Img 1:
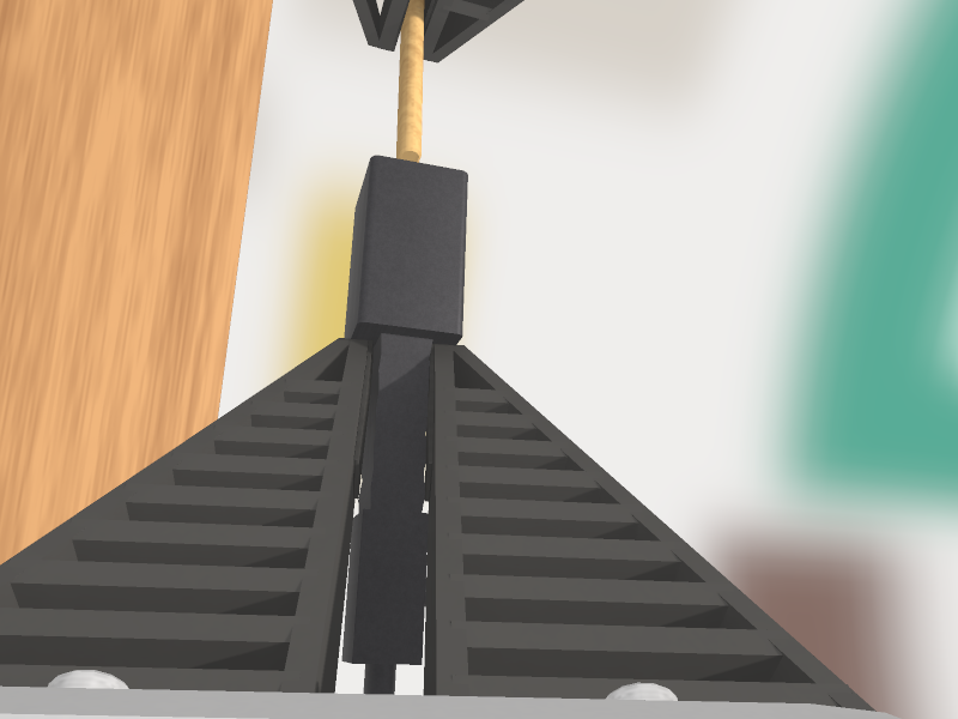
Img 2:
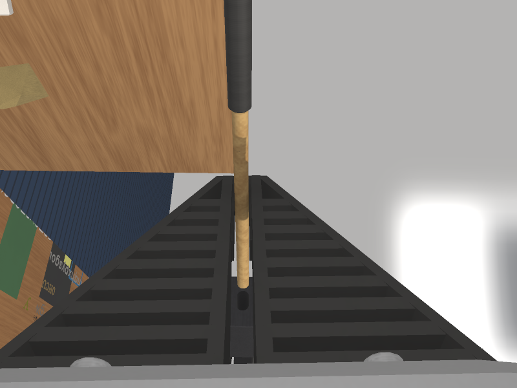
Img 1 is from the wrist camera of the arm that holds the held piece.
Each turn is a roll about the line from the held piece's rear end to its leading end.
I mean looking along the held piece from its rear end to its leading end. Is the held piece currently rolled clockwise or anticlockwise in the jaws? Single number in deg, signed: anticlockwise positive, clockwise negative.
-11
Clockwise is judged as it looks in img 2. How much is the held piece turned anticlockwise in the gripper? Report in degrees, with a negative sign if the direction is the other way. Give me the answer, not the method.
11
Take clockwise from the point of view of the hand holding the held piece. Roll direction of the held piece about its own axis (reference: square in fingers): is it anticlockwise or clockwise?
clockwise
